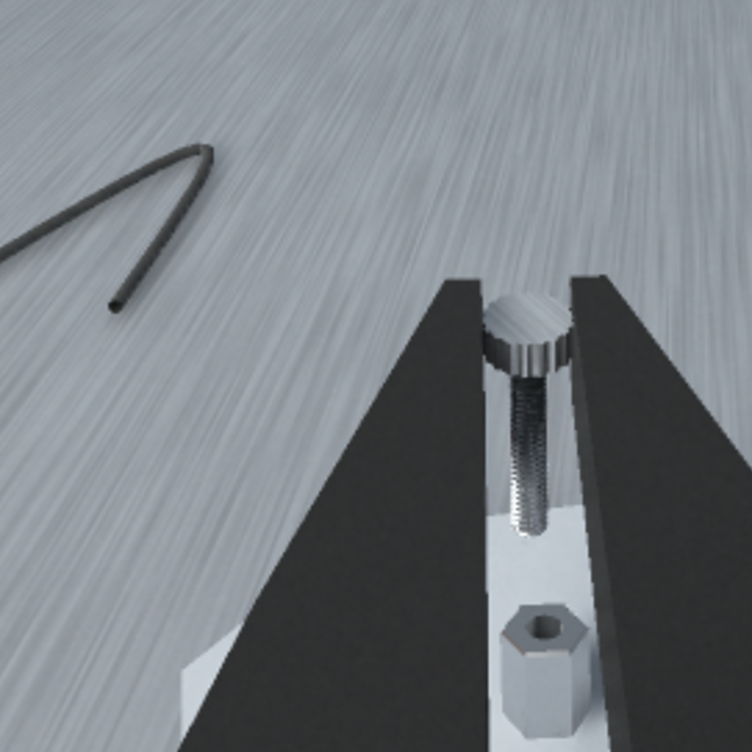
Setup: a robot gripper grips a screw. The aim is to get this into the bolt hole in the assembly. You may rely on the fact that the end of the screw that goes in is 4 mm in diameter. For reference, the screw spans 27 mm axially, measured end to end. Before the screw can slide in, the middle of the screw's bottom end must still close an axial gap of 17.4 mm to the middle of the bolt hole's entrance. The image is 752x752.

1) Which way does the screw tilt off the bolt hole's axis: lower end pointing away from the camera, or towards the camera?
away
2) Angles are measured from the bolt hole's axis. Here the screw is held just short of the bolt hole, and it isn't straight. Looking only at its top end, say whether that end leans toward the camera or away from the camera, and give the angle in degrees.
Toward the camera, 7°
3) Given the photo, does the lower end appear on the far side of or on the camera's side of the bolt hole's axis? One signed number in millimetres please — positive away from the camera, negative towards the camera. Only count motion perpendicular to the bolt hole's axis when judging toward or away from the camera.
-6.0
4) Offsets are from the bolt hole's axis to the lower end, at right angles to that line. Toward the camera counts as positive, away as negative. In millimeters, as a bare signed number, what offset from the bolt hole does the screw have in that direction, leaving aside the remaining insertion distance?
6.0
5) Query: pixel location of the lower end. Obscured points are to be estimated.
[529, 525]
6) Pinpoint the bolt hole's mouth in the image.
[544, 627]
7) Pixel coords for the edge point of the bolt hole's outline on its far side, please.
[544, 615]
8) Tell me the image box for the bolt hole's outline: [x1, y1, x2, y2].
[526, 615, 563, 639]
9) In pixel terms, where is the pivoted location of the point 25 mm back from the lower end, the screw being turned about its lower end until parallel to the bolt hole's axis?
[524, 316]
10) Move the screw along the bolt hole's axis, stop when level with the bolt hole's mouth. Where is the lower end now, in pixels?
[532, 663]
